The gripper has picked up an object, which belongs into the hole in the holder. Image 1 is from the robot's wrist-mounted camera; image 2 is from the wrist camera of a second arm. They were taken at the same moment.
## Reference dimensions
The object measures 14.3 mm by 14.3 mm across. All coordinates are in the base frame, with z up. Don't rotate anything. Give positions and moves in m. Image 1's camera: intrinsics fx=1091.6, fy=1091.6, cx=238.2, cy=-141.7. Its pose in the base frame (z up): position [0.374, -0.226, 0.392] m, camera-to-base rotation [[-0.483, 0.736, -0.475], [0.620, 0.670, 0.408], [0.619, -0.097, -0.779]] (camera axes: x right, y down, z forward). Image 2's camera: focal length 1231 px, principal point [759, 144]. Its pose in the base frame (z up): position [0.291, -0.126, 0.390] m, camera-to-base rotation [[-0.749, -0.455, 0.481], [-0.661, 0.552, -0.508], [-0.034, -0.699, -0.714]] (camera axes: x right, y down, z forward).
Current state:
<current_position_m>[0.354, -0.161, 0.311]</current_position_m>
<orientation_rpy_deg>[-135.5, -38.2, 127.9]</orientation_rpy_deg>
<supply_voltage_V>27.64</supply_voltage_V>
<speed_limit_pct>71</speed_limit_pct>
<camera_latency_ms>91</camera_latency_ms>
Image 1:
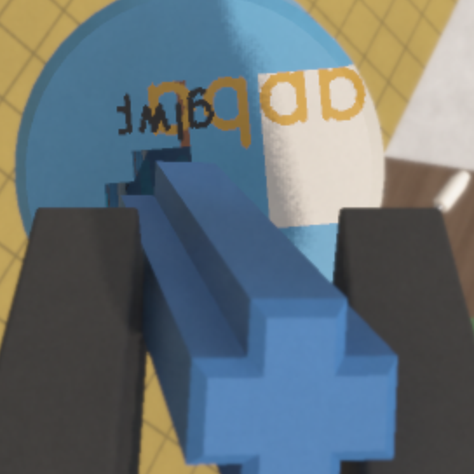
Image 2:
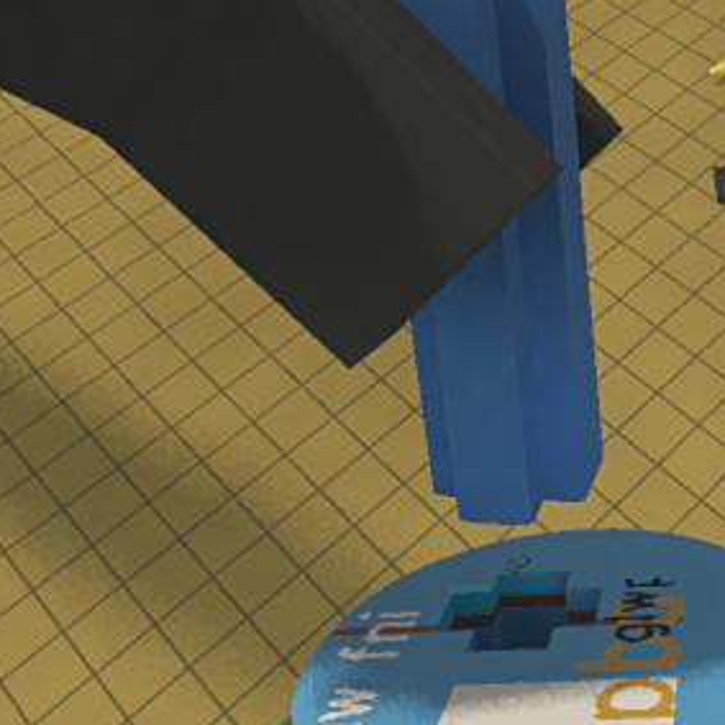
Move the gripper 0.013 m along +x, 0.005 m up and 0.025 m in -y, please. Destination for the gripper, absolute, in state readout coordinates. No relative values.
[0.367, -0.186, 0.316]
